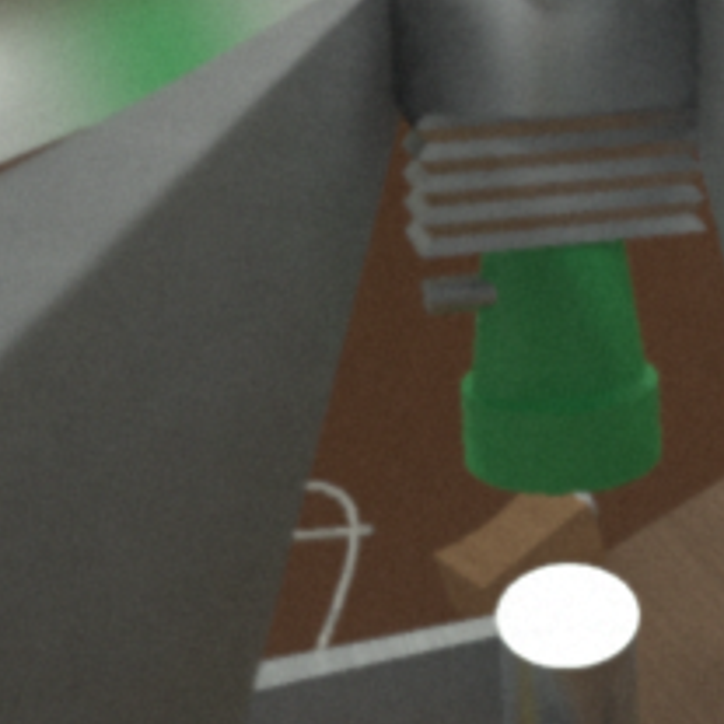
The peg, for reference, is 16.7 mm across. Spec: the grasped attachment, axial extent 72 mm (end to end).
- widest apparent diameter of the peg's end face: 137 px
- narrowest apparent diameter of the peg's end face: 97 px
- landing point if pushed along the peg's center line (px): [569, 615]
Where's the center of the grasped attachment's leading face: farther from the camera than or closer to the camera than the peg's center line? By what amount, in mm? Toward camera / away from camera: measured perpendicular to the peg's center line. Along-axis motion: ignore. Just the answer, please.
closer, 0.4 mm
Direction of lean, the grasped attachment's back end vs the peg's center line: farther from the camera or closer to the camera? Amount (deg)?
farther, 12 degrees
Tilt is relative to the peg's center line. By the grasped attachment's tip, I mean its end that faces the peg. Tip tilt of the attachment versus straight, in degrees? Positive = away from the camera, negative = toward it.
-12°
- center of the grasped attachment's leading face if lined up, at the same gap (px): [560, 453]
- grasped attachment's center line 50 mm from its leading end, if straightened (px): [546, 40]
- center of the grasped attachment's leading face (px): [563, 455]
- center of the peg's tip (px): [567, 613]
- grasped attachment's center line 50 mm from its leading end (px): [543, 25]
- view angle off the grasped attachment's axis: 68 degrees
